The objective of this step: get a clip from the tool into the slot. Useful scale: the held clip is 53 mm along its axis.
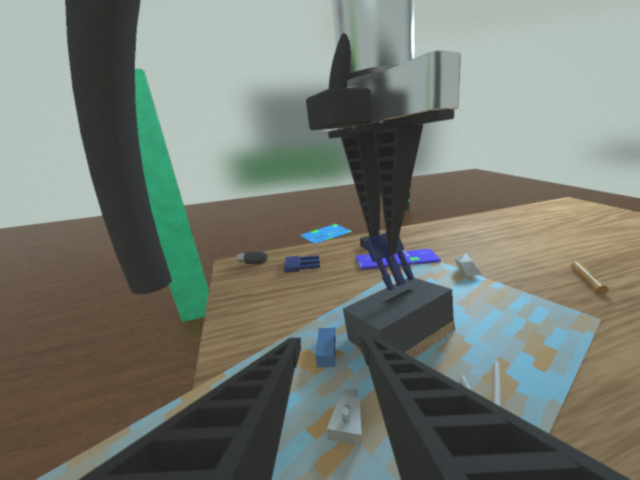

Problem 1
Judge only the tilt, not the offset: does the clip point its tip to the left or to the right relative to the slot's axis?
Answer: right

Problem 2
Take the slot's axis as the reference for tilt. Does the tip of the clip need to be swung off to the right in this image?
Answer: No.

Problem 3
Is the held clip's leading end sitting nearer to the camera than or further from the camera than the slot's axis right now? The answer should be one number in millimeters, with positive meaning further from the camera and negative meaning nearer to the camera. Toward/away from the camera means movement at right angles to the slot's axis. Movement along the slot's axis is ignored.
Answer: 1.9

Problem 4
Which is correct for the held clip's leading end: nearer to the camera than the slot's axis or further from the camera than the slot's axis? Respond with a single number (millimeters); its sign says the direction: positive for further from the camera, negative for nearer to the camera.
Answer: 1.9

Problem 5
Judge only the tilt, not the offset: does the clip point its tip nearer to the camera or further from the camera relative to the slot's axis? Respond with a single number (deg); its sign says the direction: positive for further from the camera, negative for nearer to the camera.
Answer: -19
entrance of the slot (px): [398, 296]
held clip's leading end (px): [401, 284]
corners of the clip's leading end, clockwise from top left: [388, 290], [410, 279], [414, 278], [391, 289]
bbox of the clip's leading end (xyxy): [388, 278, 414, 290]
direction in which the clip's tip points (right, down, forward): [0.38, 0.92, -0.12]
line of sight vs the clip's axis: 84 degrees
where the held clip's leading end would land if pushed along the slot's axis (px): [402, 294]
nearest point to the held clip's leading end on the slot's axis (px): [397, 285]
